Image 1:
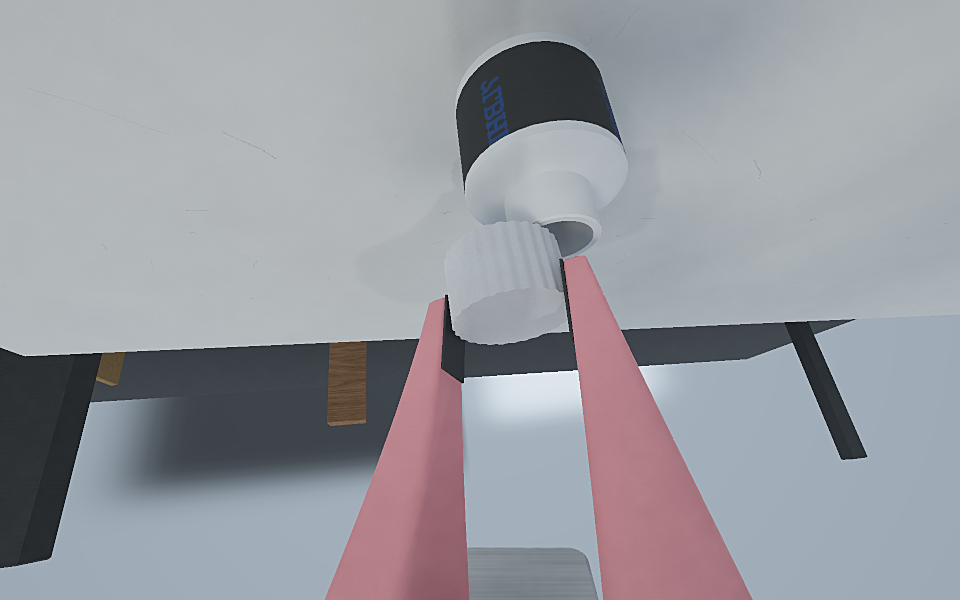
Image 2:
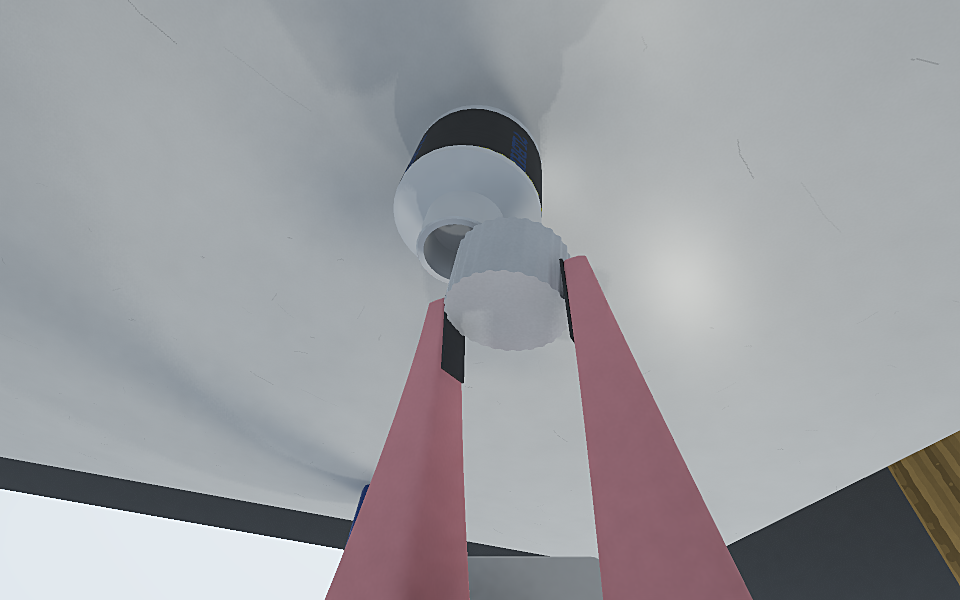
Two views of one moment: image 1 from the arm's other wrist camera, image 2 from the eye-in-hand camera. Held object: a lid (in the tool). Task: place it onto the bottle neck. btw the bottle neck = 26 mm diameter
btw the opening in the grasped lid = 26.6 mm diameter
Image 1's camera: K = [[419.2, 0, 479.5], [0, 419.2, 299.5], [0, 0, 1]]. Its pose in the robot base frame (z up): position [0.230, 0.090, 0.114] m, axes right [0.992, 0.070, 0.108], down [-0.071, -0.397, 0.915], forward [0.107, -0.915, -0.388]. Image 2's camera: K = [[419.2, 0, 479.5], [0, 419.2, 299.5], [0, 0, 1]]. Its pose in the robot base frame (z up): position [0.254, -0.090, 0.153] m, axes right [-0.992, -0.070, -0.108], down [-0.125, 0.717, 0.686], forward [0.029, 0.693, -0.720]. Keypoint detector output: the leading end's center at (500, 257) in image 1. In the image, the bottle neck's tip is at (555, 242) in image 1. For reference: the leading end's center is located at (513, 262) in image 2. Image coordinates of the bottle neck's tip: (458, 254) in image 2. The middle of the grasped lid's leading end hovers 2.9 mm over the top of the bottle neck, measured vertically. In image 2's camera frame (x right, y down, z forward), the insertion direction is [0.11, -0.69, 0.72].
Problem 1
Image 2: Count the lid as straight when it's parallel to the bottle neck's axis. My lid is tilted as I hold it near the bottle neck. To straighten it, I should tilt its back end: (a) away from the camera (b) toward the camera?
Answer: b

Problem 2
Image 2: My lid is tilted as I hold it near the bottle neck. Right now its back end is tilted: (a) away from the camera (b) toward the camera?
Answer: a

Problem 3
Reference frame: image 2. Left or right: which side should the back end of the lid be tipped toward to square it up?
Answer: Right

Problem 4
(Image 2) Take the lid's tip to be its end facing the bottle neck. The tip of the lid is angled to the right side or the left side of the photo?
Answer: It is angled to the right side.

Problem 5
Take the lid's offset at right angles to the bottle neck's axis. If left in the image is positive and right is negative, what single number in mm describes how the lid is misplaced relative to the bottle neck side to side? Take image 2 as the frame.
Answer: -16.0 mm

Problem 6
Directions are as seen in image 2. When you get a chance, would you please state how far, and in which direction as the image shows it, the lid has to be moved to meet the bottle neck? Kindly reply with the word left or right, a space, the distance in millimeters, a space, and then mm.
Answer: left 16.0 mm

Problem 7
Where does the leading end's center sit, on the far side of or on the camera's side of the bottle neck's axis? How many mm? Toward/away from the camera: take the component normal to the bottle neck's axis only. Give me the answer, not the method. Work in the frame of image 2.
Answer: Camera's side, 2.8 mm

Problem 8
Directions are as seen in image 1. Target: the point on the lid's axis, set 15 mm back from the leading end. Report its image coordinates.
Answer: (510, 303)

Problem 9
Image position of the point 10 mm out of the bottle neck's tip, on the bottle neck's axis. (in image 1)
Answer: (562, 273)

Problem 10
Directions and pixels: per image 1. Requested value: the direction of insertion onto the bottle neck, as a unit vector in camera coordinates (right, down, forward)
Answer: [-0.11, -0.92, 0.39]

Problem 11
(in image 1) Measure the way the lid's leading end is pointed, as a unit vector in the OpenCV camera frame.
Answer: [-0.15, -0.87, 0.47]

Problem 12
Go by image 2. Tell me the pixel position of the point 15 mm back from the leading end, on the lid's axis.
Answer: (507, 301)

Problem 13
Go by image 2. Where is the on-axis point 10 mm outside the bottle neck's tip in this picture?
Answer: (453, 276)

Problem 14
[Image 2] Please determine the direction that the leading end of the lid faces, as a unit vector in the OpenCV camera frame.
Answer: [0.15, -0.75, 0.65]

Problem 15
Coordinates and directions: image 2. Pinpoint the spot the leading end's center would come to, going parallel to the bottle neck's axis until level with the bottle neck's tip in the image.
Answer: (513, 255)

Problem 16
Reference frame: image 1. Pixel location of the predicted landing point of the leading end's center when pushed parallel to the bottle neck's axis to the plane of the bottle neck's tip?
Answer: (499, 248)
